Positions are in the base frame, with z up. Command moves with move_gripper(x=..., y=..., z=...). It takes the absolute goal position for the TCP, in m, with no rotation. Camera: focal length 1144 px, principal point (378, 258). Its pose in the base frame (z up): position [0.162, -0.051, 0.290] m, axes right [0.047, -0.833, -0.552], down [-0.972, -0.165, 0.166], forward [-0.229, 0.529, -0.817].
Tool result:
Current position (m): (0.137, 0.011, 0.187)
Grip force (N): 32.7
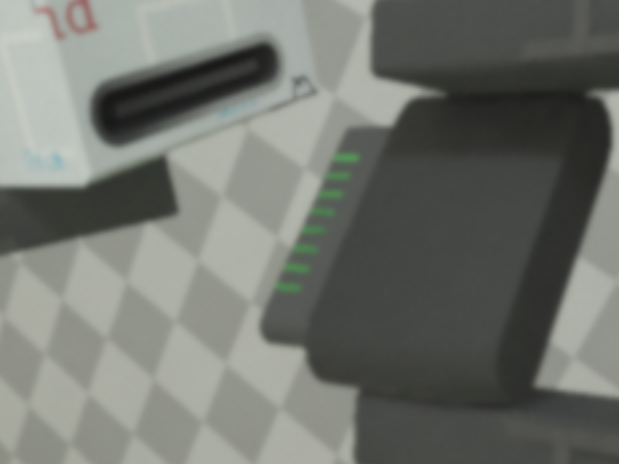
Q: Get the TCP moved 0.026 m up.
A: move_gripper(x=0.137, y=0.011, z=0.213)
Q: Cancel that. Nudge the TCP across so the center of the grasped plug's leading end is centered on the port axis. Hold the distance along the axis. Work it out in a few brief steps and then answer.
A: Now at (0.137, 0.011, 0.187)
Move by (0.017, 0.003, 0.005)
x: 0.137 + 0.017 = 0.154
y: 0.011 + 0.003 = 0.014
z: 0.187 + 0.005 = 0.192
Final answer: move_gripper(x=0.154, y=0.014, z=0.192)
